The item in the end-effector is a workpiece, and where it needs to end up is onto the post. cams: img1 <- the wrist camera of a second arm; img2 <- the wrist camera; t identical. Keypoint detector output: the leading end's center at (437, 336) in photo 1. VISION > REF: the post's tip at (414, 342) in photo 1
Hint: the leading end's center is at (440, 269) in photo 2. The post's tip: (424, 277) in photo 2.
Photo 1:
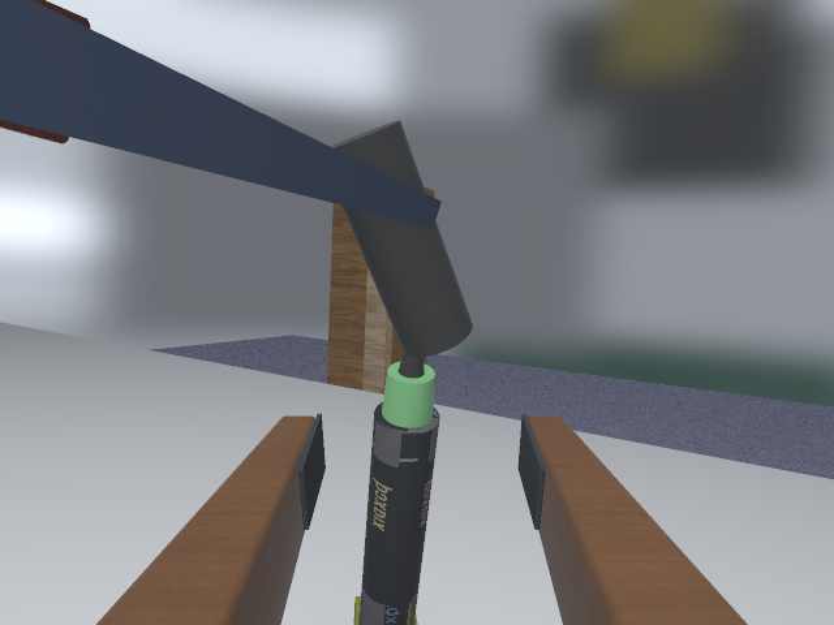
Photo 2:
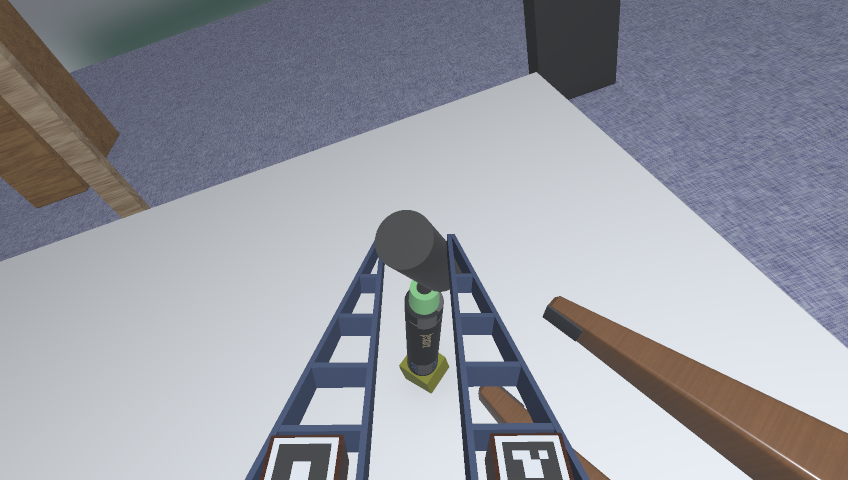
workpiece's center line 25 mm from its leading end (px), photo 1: (406, 257)
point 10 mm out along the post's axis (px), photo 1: (417, 311)
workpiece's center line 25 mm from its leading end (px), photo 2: (427, 258)
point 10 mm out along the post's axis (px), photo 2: (425, 266)
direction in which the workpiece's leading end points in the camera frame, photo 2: [0.26, 0.24, 0.93]
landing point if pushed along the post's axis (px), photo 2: (440, 274)
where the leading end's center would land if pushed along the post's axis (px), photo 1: (435, 350)

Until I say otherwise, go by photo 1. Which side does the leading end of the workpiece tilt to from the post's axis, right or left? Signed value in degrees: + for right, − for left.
25

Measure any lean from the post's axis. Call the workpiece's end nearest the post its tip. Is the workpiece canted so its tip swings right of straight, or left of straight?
Right

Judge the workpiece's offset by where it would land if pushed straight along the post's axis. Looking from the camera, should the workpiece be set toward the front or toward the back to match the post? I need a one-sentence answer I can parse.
It should be set toward the back.

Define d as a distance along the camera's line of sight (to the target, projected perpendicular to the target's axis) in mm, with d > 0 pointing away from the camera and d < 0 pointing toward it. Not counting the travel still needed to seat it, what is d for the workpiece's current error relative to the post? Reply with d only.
-3.9

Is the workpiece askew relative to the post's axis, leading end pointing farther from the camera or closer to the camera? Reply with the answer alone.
farther

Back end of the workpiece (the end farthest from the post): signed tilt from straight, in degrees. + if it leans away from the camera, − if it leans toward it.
-4°
